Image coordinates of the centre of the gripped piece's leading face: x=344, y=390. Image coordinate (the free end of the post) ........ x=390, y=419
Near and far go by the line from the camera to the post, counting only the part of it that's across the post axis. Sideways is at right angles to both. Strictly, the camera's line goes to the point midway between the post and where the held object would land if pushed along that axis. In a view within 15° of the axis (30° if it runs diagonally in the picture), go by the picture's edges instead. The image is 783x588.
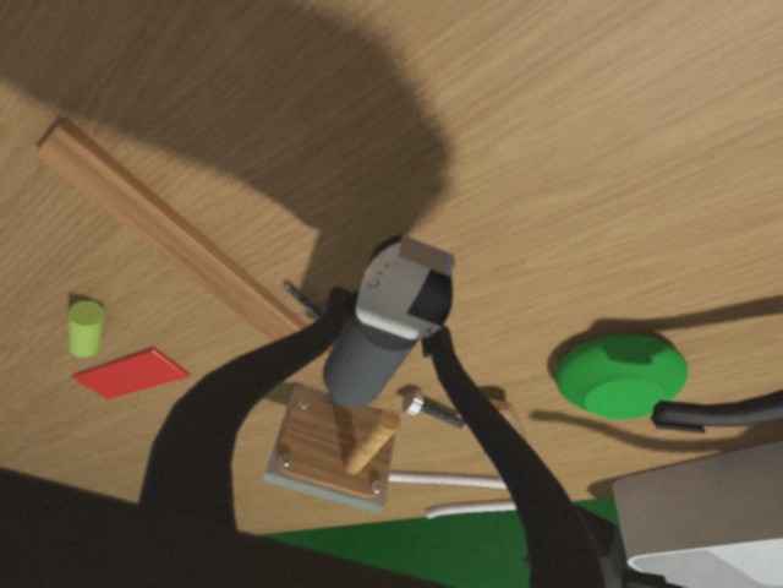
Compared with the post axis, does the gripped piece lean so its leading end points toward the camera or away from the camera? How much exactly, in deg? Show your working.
If it were straight, the gripped piece would be seen about 32° from end-on
It's seen about 32° from end-on
Its tail end leans 32 - 32 = 0°
So: 0 deg
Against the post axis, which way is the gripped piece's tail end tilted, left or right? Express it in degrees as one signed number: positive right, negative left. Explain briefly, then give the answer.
Leading end at x=344, y=390
50 mm back along its center line: x=383, y=326
If it were straight, that would be at x=383, y=326
The difference has a component of 0.0 px left
At about 2.76 px/mm, that's 0.0 / 2.76 = 0.0 mm
Its tail end leans asin(0.0 / 50) = 0° that way
So: 0
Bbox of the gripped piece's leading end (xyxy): [328, 376, 360, 406]
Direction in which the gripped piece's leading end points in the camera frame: [-0.35, 0.62, 0.70]
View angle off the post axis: 33 deg
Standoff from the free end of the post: 11.8 mm
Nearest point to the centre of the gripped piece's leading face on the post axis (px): x=399, y=408
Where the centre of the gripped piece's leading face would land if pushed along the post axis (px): x=337, y=402
